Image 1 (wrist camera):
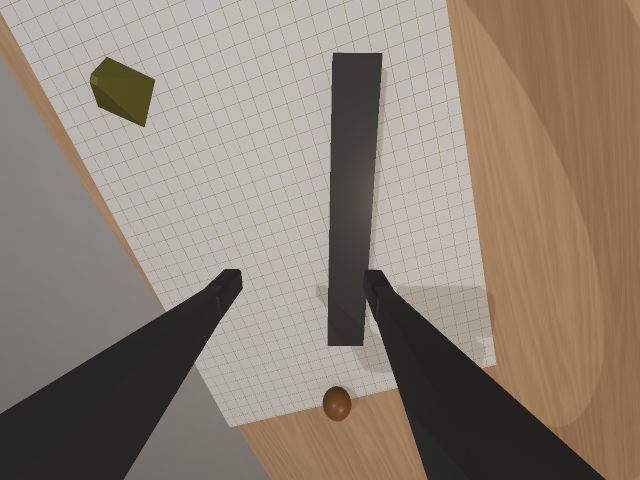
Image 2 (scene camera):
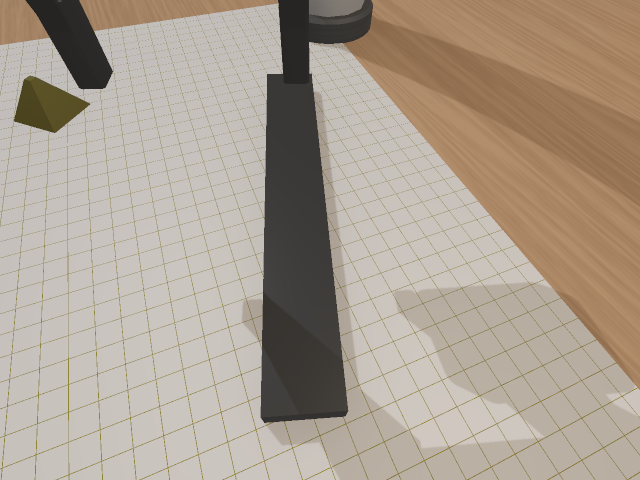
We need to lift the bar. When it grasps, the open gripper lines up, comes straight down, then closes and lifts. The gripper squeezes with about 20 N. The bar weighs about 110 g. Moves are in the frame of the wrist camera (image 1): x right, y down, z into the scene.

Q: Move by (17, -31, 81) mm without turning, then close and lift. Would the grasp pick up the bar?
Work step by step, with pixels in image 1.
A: Open fingertips: (291, 229) and (365, 229)
Their height above the table: 7 mm
Way in: a finger hits the bar at (368, 225).
Answer: No

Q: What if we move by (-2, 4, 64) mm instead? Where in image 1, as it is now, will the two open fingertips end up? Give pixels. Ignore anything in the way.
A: (265, 270) and (345, 271)

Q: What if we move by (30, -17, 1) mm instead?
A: (297, 248) and (418, 249)

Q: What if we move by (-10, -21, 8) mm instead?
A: (229, 240) and (342, 240)

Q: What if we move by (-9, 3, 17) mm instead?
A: (236, 280) and (342, 280)

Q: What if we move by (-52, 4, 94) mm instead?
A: (220, 266) and (289, 267)

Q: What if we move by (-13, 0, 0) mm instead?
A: (218, 279) and (339, 279)

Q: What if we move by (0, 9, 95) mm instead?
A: (275, 272) and (344, 272)

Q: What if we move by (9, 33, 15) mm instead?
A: (265, 330) and (373, 331)
